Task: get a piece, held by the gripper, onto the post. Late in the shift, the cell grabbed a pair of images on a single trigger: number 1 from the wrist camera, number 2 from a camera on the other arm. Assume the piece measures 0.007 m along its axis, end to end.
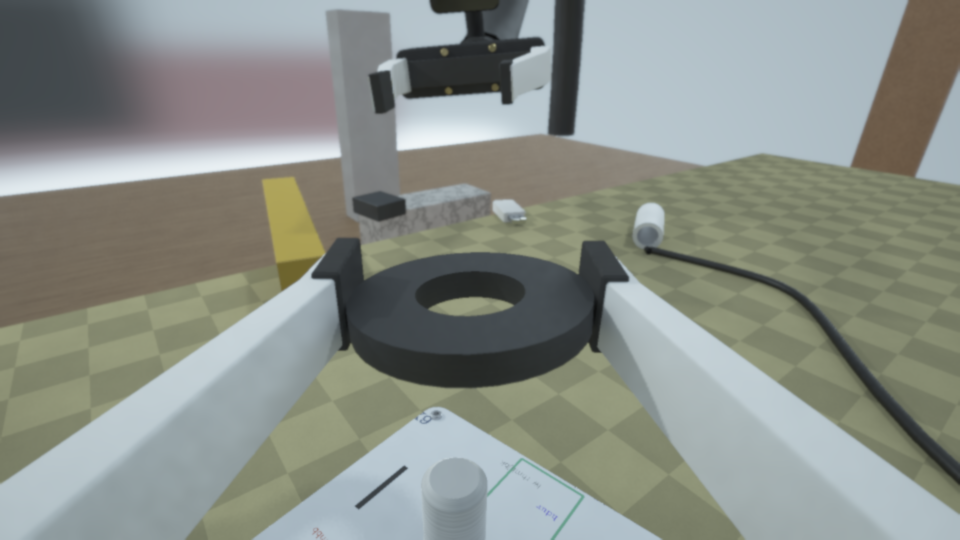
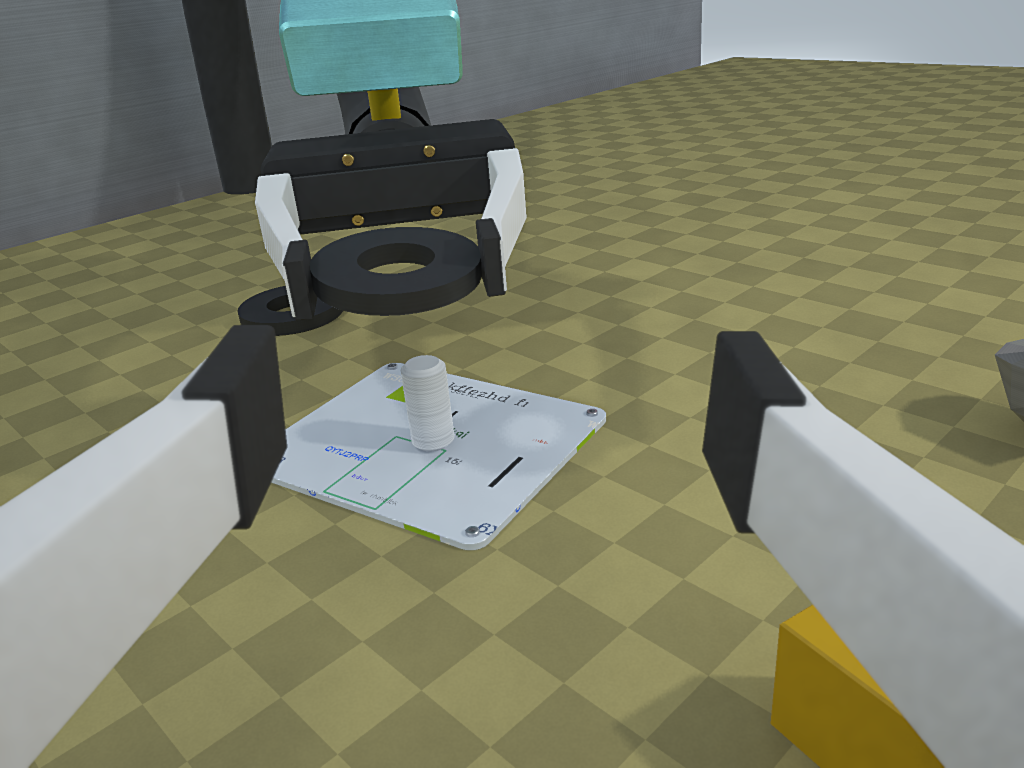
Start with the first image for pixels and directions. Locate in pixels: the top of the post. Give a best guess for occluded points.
[454, 477]
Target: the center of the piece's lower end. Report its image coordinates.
[471, 319]
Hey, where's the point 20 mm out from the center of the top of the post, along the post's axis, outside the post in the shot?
[453, 411]
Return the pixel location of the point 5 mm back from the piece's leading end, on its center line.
[470, 299]
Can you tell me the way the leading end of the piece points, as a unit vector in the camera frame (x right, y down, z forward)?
[0.03, 0.93, 0.36]
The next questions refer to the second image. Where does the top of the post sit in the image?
[422, 362]
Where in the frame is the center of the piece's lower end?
[398, 278]
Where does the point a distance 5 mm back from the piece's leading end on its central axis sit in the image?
[396, 263]
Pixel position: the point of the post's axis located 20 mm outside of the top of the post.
[414, 310]
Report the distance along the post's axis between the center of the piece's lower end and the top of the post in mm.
36.5 mm
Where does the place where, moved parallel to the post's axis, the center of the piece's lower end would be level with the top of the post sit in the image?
[413, 378]
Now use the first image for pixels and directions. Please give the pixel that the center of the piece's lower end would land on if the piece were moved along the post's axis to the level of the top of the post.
[470, 440]
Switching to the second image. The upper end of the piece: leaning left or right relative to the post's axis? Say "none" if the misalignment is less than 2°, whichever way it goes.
right
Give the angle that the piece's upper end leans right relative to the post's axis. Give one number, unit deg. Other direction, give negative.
+3
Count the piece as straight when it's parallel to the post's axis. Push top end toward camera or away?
away
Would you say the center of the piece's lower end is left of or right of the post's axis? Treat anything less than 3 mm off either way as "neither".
left
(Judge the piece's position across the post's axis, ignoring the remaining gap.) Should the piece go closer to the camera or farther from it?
Farther
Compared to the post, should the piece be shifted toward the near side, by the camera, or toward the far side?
Toward the far side, 11.7 mm.
